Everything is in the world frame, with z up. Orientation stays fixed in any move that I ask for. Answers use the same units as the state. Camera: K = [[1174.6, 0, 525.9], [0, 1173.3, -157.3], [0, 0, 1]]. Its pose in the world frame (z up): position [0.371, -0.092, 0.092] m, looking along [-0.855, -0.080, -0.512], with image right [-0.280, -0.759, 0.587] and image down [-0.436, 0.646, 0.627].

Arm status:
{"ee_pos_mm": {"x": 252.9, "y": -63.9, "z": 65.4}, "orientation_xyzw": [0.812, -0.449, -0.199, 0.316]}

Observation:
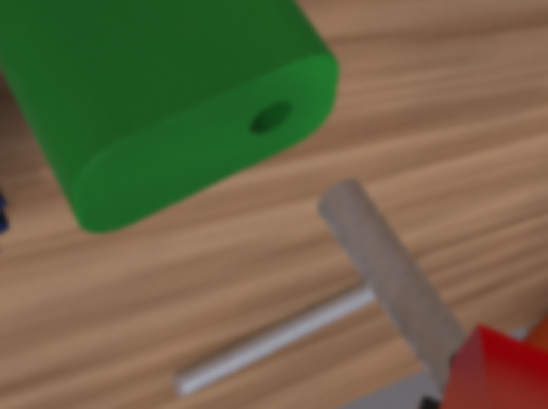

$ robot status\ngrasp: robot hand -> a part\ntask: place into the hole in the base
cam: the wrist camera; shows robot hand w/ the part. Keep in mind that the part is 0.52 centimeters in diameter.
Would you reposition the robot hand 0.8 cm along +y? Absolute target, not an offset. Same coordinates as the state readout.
{"x": 252.9, "y": -55.9, "z": 65.4}
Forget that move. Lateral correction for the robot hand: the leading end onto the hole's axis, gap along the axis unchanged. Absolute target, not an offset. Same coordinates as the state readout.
{"x": 248.3, "y": -61.2, "z": 65.4}
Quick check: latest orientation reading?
[0.812, -0.449, -0.199, 0.316]
